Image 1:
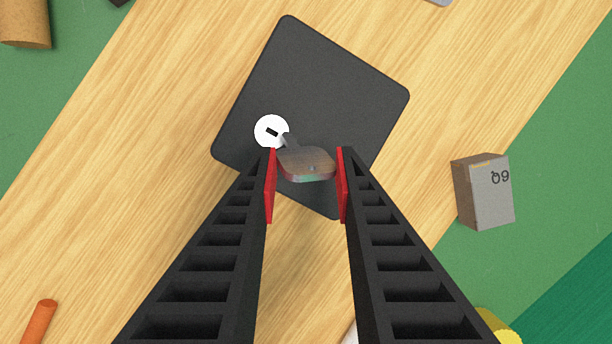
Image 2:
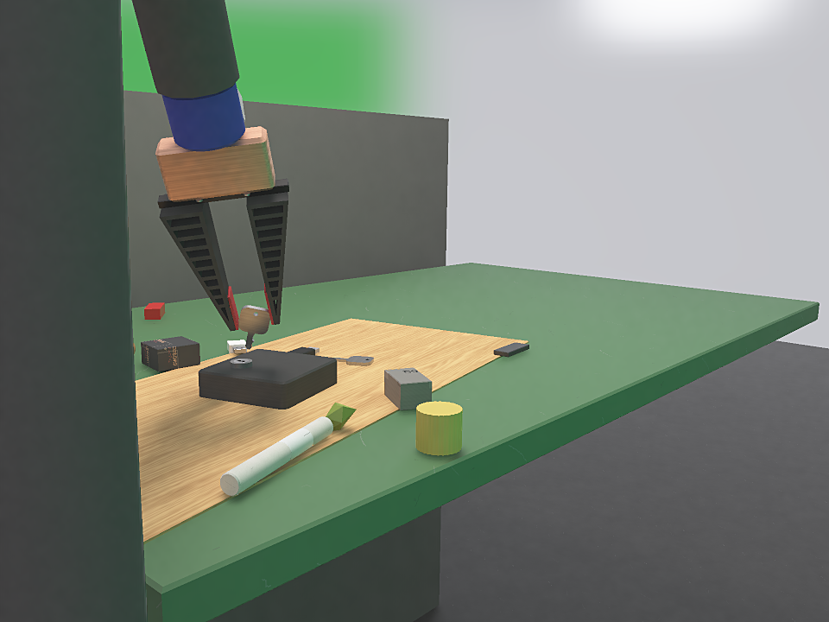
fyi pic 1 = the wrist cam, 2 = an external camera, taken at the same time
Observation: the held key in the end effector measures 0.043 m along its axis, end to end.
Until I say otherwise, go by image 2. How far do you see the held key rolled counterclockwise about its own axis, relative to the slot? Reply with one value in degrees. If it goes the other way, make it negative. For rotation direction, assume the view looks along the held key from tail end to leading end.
+29

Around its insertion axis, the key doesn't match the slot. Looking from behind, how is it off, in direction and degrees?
Counter-clockwise by 29°

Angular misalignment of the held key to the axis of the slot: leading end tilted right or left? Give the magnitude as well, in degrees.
Left, 10°

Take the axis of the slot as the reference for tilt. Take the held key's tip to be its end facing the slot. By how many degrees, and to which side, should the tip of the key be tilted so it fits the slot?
10° to the right

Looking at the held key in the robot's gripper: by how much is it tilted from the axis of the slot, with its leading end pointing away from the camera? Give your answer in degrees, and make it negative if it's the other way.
+25
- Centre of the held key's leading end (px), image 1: (285, 133)
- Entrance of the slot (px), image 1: (271, 132)
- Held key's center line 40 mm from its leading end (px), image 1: (313, 174)
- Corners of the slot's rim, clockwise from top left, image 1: (267, 126), (279, 132), (276, 138), (264, 131)
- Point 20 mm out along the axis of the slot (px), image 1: (273, 133)
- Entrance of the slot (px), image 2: (241, 361)
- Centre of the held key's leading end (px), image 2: (248, 348)
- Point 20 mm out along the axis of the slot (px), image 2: (240, 338)
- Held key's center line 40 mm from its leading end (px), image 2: (256, 310)
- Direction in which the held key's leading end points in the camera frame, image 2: [-0.28, 0.80, 0.53]
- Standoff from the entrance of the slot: 10.9 mm
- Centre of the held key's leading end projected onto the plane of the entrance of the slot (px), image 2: (249, 361)
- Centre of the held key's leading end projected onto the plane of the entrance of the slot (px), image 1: (283, 132)

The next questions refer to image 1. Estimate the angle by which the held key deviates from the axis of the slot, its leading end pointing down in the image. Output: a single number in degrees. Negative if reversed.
-24

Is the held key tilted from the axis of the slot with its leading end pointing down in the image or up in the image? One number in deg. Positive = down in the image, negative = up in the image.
-24
